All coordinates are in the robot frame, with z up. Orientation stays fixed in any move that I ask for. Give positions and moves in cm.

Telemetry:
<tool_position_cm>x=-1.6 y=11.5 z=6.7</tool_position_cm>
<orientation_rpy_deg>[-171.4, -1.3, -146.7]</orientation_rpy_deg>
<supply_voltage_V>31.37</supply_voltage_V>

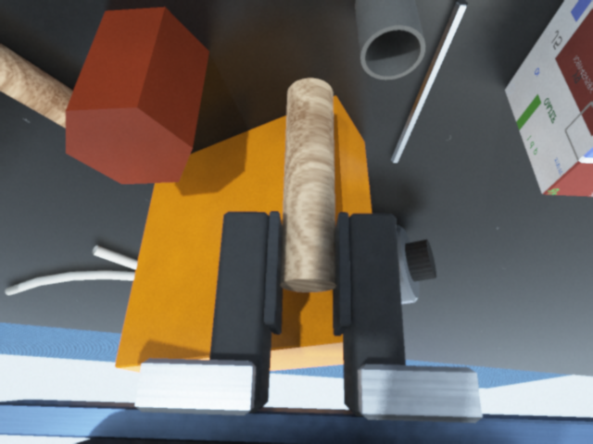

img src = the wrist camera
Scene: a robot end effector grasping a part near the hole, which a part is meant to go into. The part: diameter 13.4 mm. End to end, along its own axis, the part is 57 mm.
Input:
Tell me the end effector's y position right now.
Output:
11.5 cm

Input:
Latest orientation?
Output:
[-171.4, -1.3, -146.7]

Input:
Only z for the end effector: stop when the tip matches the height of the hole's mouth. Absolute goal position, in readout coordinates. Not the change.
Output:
x=-1.6 y=11.5 z=6.5
